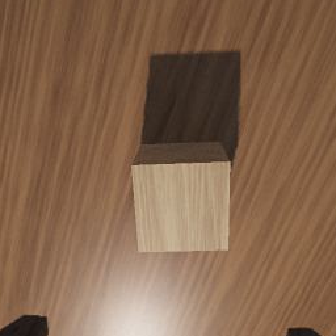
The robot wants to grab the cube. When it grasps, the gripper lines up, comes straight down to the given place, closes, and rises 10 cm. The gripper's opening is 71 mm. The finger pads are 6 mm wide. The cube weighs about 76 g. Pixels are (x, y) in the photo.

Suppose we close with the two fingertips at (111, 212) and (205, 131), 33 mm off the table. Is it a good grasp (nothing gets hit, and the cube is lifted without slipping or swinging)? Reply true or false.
false
